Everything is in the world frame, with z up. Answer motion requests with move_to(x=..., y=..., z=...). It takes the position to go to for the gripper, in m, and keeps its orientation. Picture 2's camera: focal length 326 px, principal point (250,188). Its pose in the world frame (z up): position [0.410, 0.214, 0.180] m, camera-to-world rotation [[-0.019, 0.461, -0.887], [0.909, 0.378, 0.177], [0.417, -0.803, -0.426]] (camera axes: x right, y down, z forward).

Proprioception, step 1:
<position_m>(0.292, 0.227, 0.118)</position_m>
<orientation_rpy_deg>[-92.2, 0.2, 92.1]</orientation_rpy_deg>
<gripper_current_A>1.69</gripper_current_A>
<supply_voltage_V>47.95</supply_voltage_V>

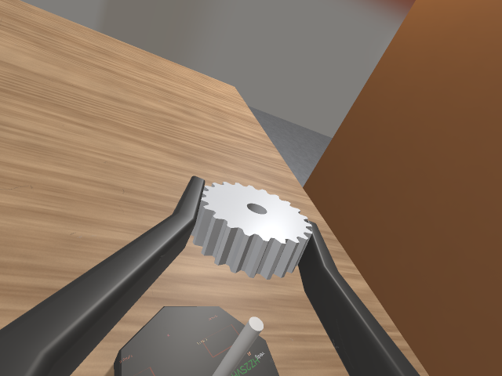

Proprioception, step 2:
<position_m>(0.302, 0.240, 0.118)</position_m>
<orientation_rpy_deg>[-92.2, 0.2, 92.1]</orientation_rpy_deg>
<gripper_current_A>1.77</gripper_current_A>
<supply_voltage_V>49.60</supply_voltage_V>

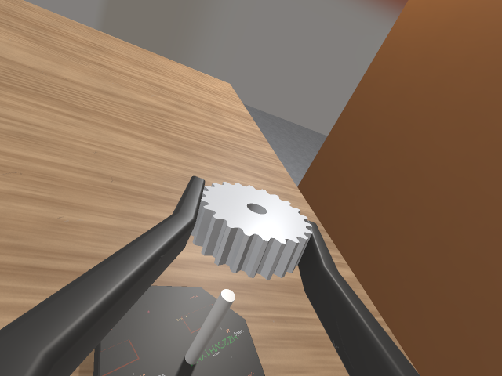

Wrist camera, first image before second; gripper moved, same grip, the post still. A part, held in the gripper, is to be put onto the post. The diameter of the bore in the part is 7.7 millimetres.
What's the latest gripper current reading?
1.77 A
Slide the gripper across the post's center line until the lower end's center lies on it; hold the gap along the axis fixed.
move_to(x=0.301, y=0.245, z=0.118)
